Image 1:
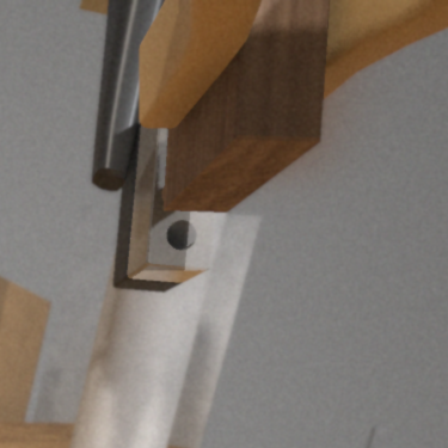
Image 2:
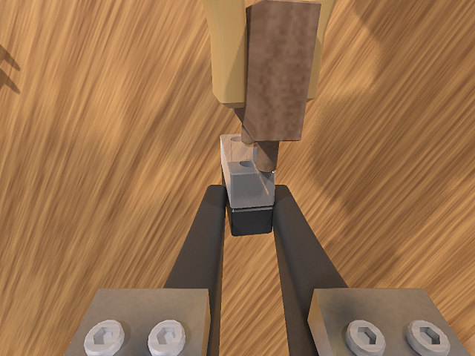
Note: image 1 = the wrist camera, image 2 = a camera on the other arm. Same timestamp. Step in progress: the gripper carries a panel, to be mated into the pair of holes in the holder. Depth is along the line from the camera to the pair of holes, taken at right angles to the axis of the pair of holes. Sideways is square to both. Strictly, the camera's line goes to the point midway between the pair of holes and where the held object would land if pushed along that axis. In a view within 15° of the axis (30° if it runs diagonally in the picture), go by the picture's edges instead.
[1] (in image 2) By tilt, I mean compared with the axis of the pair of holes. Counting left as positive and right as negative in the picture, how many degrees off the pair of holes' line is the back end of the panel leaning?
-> -3°

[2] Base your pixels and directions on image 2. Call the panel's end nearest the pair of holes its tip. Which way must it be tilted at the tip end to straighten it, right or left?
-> right

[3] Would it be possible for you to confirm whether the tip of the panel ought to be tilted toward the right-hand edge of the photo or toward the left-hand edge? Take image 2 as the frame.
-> It ought to be tilted toward the right-hand edge.

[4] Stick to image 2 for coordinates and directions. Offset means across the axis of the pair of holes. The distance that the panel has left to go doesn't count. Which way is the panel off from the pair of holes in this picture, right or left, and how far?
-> Right, 4.3 mm

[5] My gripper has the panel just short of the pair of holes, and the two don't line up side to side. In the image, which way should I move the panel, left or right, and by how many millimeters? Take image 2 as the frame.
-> Left, 4.3 mm

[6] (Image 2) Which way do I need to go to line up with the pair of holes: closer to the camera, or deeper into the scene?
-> Deeper into the scene.

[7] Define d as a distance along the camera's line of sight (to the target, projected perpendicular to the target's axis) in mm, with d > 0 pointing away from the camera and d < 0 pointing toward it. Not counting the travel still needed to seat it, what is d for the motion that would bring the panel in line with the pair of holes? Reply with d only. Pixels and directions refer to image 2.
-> 7.1

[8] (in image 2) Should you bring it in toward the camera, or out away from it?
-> Out away from it

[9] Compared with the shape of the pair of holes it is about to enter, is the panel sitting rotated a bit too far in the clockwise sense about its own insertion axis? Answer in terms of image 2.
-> No

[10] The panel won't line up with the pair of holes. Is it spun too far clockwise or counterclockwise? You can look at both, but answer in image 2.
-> It's spun 2° too far counterclockwise.

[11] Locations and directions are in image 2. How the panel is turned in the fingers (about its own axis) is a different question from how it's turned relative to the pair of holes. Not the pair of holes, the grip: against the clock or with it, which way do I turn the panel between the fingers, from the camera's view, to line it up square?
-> against

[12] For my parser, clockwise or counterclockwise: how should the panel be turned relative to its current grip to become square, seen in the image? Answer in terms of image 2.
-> counterclockwise

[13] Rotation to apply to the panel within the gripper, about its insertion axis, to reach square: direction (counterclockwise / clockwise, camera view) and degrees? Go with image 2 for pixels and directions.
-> counterclockwise, 3°
